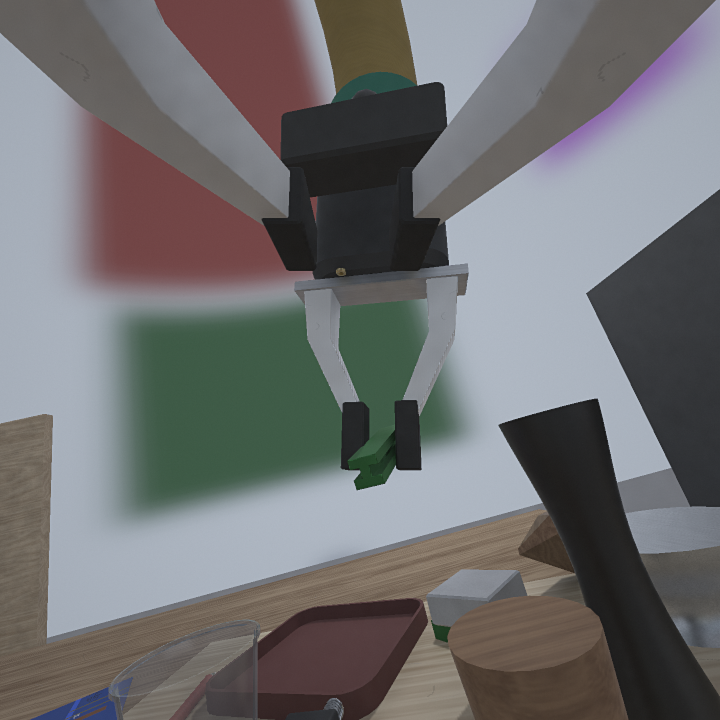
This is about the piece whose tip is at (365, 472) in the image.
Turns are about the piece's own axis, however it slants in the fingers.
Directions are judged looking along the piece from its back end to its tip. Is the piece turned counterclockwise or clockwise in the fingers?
clockwise
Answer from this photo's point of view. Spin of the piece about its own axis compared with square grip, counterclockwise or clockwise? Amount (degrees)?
counterclockwise, 15°
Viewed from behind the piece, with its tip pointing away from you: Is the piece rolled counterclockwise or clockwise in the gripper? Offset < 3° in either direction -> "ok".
clockwise
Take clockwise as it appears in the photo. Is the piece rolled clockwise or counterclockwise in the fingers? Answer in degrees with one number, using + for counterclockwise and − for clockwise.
+15
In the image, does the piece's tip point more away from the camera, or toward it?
toward
